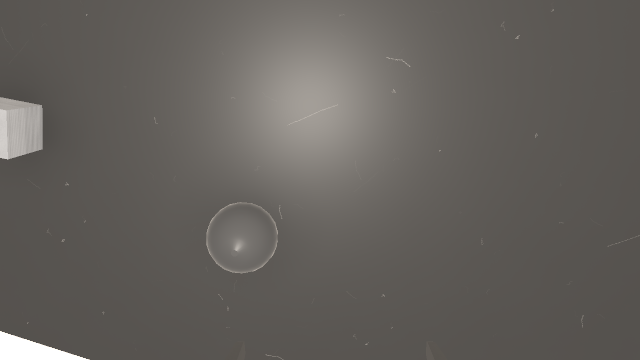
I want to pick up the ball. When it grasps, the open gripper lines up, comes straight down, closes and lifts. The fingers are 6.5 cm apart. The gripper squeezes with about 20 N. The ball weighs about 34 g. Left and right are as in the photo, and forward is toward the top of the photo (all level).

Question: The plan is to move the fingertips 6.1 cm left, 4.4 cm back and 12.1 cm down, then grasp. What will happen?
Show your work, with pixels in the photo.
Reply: Open fingertips: [197, 279] and [291, 279]
Their height above the table: 3.1 cm
Way in: clear.
Between the pads: nothing. They close 0.2 cm to the side of it.
Answer: The fingers miss it, and close on air.
